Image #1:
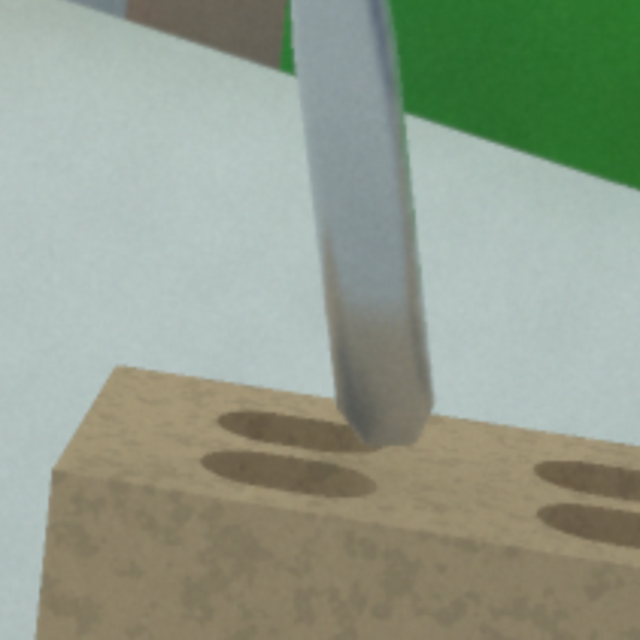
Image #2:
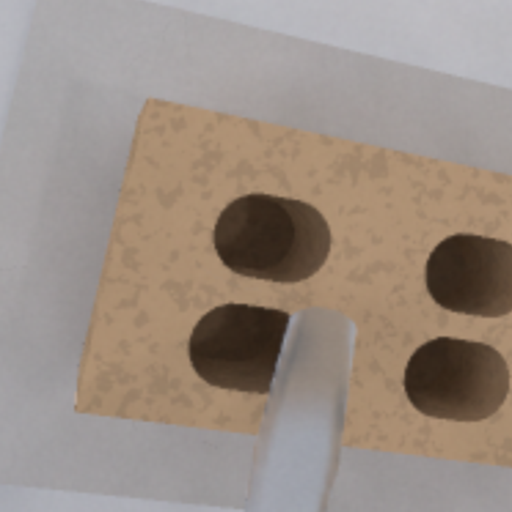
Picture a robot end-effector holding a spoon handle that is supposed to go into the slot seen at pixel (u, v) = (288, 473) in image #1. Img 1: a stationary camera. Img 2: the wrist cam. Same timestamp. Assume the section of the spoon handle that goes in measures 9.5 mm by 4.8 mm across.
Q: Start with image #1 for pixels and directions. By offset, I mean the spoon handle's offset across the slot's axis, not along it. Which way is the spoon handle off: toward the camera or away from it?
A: Away from the camera, 6.0 mm.
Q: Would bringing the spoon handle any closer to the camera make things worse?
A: No
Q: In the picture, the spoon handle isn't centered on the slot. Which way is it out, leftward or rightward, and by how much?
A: Rightward, 9.2 mm
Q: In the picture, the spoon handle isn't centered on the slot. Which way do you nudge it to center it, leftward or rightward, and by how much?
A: Leftward, 9.2 mm
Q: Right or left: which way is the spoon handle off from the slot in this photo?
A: It's off to the right.
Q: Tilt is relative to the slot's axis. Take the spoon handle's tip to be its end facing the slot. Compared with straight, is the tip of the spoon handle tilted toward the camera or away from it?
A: The tip is tilted 18° away from the camera.
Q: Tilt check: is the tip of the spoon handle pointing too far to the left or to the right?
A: right
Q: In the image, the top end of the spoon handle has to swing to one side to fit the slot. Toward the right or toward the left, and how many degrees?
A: Toward the right, 11°
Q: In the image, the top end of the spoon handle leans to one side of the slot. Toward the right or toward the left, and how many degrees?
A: Toward the left, 11°
